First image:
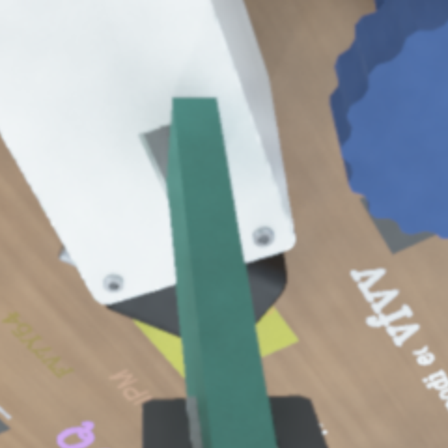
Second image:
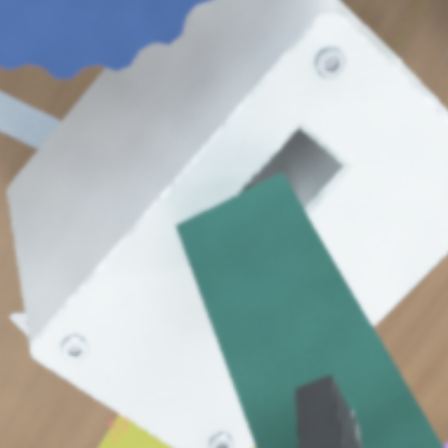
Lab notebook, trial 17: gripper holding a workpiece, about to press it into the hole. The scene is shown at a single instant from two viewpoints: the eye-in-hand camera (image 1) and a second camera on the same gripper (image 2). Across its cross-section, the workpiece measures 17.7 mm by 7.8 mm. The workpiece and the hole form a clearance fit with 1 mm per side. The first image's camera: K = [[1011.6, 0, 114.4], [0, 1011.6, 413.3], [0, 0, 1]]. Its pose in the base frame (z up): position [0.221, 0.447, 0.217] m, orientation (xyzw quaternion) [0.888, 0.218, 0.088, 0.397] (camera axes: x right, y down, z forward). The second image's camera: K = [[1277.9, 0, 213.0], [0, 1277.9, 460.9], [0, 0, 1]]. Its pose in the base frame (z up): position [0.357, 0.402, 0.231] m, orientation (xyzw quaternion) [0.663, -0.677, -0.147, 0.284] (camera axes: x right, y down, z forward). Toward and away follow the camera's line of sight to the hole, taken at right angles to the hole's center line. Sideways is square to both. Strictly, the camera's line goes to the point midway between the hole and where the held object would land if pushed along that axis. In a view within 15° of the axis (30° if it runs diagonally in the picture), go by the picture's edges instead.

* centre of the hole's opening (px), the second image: (277, 198)
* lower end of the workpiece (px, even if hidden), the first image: (190, 140)
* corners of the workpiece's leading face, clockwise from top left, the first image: (174, 98), (213, 98), (205, 180), (168, 179)
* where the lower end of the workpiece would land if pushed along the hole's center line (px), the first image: (190, 139)
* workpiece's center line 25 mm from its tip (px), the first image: (201, 226)
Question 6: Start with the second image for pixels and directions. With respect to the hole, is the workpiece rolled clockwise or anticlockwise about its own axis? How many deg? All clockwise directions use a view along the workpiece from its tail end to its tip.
24° clockwise
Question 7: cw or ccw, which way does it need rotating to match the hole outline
ccw
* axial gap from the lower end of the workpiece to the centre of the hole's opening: 0.3 mm
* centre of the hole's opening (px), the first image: (187, 170)
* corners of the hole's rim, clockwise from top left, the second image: (300, 128), (346, 168), (256, 264), (210, 228)
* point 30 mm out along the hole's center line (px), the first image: (193, 277)
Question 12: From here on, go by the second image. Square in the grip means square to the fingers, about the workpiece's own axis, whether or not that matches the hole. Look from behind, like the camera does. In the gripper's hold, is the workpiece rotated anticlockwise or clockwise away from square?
It's rotated clockwise by 2 degrees.
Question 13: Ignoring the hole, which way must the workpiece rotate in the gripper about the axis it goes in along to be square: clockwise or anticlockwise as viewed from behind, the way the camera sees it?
anticlockwise
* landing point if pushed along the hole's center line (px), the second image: (237, 218)
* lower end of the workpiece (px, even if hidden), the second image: (238, 219)
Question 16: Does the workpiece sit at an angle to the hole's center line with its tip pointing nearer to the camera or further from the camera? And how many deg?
2° further
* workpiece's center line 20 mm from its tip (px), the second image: (265, 277)
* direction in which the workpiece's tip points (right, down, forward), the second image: [-0.17, -0.55, 0.82]
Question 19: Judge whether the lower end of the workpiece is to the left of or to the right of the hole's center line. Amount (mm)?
6.6 mm left
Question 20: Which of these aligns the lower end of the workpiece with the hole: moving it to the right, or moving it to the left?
right
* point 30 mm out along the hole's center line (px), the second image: (330, 293)
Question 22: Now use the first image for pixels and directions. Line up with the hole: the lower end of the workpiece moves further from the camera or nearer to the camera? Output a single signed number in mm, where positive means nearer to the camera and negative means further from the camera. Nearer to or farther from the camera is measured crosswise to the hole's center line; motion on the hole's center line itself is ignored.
-6.6
